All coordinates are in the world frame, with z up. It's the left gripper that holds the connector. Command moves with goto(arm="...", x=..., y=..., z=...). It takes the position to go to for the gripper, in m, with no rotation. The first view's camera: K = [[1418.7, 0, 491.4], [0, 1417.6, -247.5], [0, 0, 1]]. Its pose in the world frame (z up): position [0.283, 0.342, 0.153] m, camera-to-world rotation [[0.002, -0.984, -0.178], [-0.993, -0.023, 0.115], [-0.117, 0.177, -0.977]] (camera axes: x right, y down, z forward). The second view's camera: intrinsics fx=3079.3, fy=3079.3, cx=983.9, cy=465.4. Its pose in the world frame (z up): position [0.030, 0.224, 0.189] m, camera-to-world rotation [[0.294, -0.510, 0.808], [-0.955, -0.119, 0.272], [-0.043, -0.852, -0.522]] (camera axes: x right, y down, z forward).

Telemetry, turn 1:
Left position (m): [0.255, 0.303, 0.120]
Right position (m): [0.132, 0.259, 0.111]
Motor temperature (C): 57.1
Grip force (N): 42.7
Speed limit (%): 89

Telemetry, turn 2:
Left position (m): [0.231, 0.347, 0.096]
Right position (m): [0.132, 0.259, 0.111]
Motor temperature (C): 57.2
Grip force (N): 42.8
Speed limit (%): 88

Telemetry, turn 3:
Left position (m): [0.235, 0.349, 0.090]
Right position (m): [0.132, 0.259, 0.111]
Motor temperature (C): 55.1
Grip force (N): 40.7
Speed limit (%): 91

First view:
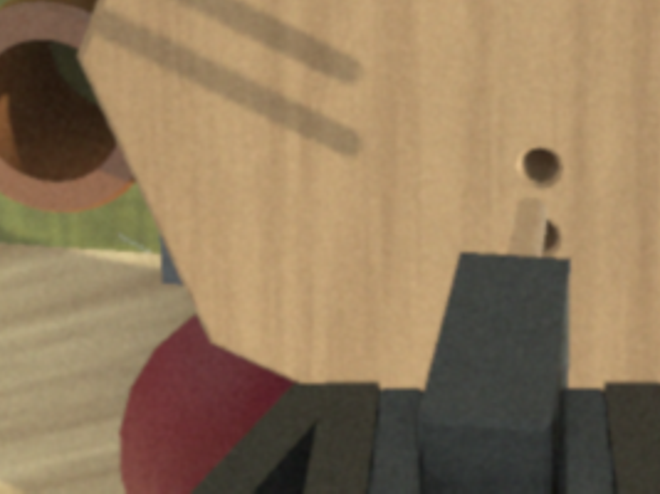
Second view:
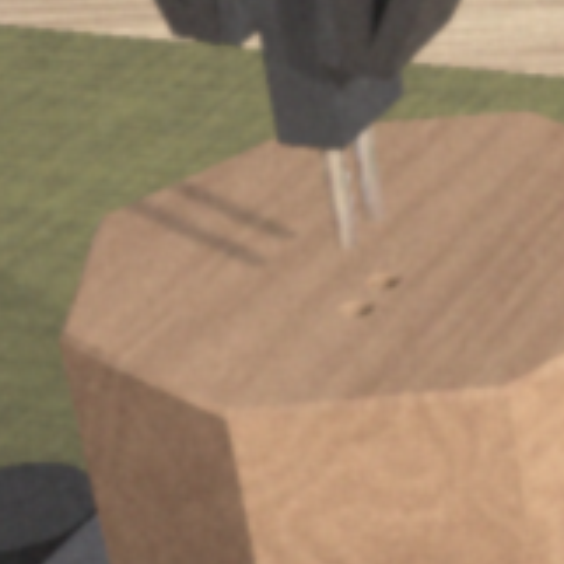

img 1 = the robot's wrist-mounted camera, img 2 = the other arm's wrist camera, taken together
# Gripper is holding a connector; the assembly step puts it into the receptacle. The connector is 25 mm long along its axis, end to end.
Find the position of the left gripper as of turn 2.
[0.231, 0.347, 0.096]
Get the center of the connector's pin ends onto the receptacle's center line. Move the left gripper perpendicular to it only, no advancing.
goto(arm="left", x=0.235, y=0.349, z=0.090)
